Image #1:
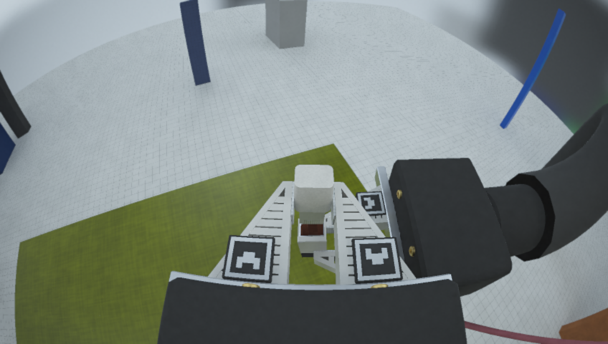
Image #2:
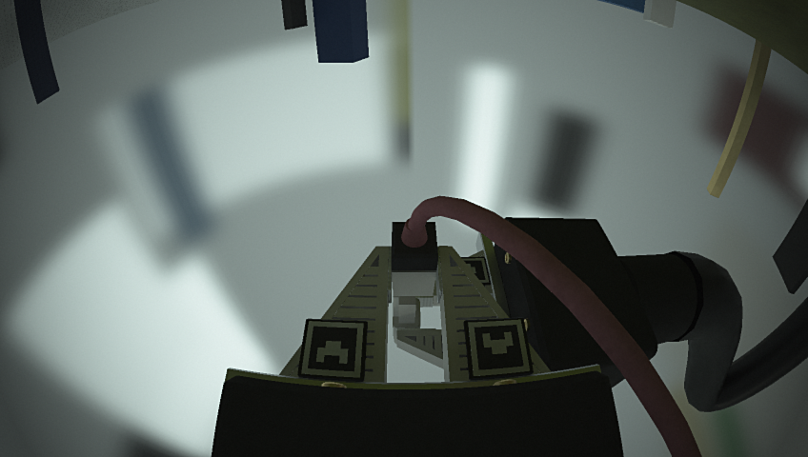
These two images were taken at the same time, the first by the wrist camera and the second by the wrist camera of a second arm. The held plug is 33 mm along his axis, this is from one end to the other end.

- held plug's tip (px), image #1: (311, 218)
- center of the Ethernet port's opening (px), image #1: (311, 229)
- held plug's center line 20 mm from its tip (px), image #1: (313, 194)
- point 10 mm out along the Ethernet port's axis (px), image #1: (310, 220)
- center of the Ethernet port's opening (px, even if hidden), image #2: (412, 279)
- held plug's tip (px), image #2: (407, 291)
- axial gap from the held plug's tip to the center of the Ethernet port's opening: 9 mm
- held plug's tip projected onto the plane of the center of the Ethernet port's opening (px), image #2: (407, 280)
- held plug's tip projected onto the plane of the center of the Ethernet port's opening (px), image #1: (312, 226)
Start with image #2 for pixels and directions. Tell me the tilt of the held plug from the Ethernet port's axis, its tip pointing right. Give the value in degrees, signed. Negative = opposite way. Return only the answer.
0
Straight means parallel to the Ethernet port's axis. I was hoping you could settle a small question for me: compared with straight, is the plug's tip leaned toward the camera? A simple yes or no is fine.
No
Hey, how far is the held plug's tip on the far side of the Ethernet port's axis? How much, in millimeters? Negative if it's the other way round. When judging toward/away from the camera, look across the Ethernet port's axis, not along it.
0
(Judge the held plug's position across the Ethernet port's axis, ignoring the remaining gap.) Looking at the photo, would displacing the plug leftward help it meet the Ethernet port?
No
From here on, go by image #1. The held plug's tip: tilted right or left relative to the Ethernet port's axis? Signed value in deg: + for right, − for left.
-6
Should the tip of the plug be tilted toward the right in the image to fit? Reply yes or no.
yes
